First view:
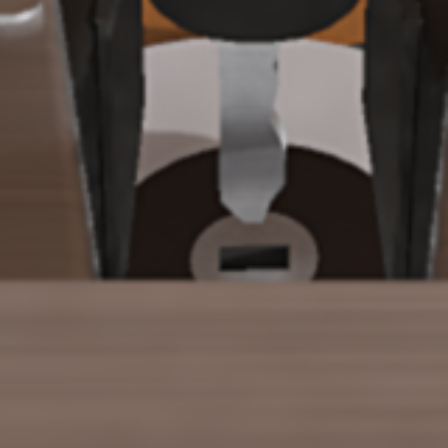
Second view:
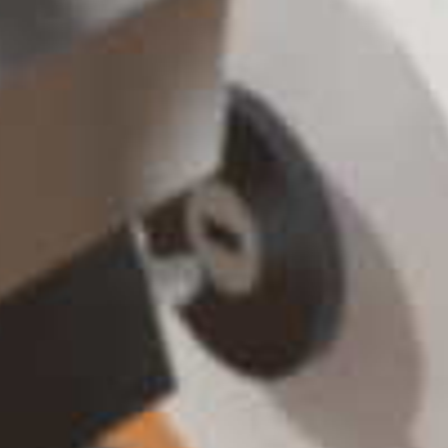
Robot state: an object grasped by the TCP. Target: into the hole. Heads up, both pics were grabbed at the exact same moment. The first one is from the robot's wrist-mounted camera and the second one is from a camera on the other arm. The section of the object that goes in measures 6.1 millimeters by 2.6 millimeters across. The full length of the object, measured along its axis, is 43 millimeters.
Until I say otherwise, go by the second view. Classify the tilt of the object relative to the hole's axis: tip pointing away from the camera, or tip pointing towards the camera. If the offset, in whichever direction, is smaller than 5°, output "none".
none
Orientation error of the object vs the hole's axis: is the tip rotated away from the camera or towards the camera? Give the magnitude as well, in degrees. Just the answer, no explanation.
towards, 2°
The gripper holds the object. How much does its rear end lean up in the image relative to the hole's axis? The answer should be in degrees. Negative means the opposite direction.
4
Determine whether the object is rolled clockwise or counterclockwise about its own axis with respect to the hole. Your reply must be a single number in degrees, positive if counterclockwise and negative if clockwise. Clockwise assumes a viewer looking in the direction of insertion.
1
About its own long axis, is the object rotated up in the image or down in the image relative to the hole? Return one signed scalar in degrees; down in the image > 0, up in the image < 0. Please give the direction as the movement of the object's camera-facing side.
-1
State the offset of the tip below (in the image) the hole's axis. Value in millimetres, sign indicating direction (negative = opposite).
2
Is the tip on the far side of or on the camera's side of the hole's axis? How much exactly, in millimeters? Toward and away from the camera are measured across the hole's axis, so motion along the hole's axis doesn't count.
far side, 2 mm
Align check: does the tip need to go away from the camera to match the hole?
no
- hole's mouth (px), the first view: x=254, y=258
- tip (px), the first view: x=253, y=211
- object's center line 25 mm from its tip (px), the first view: x=254, y=15
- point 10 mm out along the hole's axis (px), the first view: x=248, y=184
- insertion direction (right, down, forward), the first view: [0.06, 0.78, 0.62]
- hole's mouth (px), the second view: x=222, y=237
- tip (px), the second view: x=195, y=270
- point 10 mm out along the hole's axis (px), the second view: x=143, y=267
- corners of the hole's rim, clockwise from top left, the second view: x=202, y=211, x=242, y=235, x=243, y=263, x=203, y=239
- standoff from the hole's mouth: 4 mm
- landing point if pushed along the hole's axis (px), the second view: x=223, y=259
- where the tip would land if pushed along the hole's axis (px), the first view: x=254, y=237
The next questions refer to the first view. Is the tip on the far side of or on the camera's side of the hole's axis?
far side
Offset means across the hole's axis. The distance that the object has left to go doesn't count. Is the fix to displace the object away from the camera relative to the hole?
No
